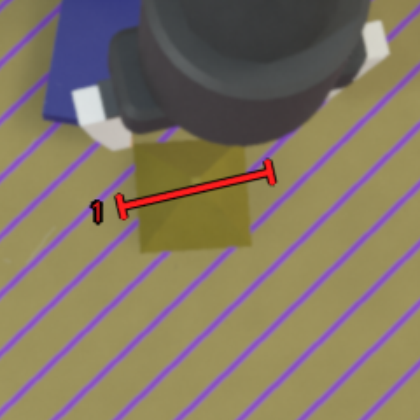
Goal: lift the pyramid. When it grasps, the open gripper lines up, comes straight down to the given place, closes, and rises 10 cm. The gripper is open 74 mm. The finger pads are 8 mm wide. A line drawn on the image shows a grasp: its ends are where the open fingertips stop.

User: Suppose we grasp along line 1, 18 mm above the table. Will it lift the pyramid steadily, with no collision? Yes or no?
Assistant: No
